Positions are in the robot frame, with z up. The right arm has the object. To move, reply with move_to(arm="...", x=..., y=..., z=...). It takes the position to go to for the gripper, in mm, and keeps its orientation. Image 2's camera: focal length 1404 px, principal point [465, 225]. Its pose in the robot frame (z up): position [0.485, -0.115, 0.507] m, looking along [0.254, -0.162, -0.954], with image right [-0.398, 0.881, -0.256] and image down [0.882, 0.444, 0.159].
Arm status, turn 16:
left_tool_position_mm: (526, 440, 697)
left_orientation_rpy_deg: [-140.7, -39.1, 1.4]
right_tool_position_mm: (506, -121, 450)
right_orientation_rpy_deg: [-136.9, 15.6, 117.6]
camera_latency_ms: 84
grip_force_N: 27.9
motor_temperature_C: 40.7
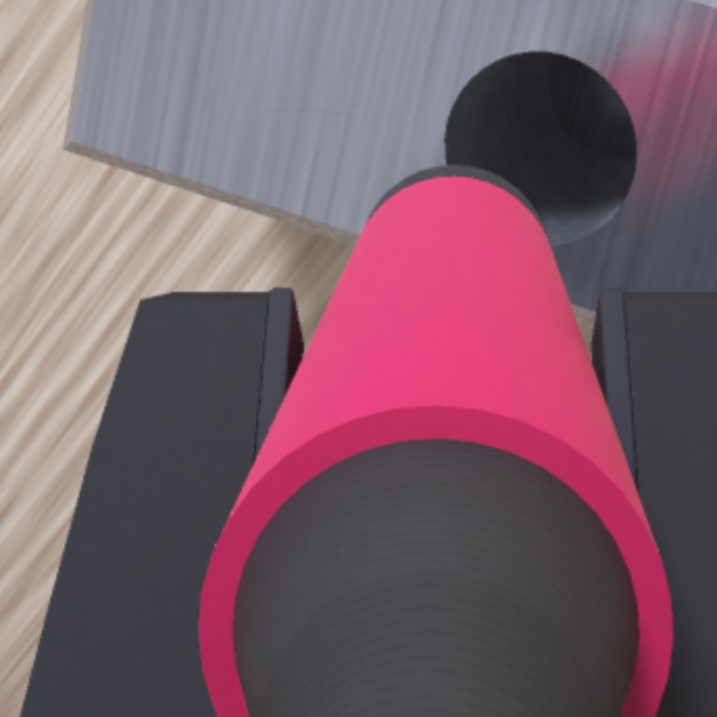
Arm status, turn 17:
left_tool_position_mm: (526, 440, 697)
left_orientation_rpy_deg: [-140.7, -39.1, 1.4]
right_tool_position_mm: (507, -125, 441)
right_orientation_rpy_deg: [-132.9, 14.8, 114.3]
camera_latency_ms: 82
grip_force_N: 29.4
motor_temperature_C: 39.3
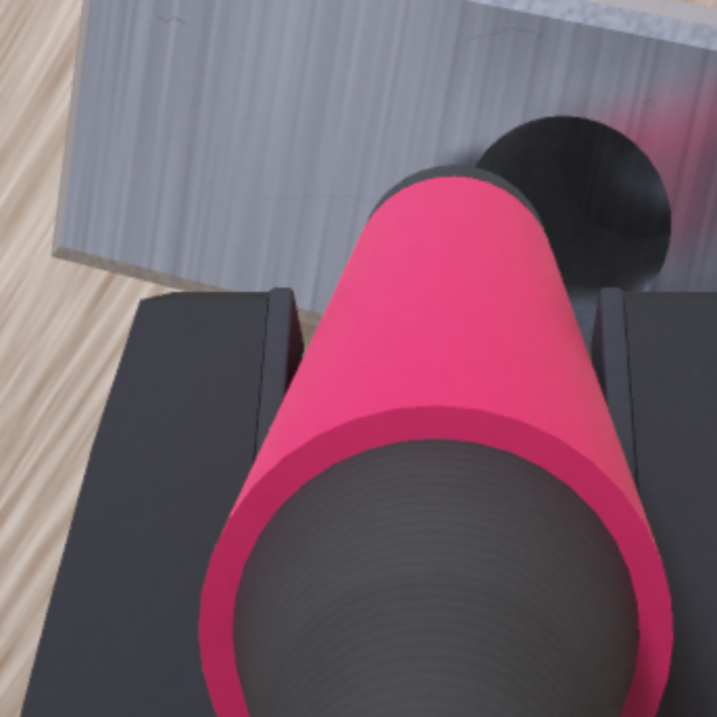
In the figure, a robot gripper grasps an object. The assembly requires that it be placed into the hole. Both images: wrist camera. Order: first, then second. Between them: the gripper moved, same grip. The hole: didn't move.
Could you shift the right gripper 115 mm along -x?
move_to(arm="right", x=392, y=-125, z=441)

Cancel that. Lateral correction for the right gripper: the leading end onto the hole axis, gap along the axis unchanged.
move_to(arm="right", x=501, y=-119, z=441)

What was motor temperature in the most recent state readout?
39.3 C
